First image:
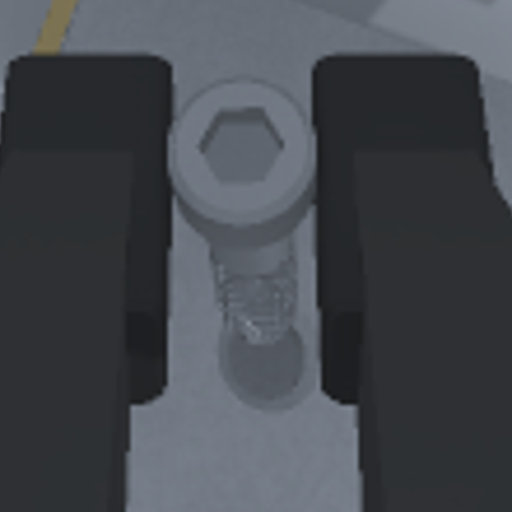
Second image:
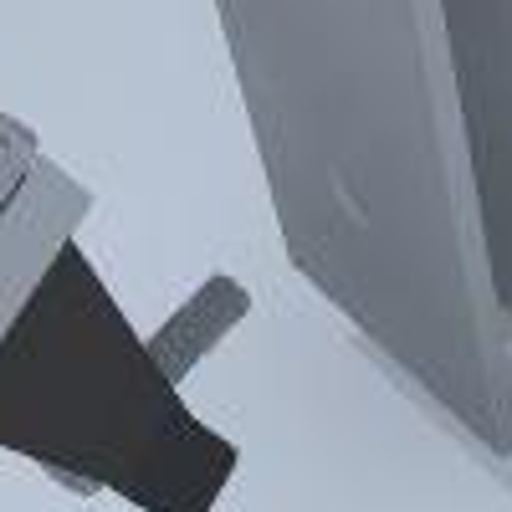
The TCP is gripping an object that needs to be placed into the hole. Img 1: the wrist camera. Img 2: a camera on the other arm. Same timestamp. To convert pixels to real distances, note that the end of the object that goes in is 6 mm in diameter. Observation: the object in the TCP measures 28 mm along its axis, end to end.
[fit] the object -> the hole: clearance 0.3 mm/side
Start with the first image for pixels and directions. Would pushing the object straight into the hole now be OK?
Not yet. Swing the object's tail end 15 degrees to the right and 6 degrees toward the bottom of the picture, pivoting on its leading end. Shift the object 0.56 cm to the right and 0.07 cm toward the top of the picture. Then slide it straight in.
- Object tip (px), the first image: (258, 303)
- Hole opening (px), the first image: (270, 352)
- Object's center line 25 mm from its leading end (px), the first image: (243, 166)
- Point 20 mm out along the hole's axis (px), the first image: (333, 296)
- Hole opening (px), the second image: (349, 196)
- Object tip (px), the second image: (232, 290)
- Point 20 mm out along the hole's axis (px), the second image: (210, 282)
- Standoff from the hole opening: 1.96 cm
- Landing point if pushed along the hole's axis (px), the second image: (370, 204)
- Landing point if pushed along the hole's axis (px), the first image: (203, 358)
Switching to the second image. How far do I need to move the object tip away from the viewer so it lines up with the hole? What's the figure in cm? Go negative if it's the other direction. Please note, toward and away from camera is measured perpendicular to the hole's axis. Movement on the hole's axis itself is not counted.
0.52
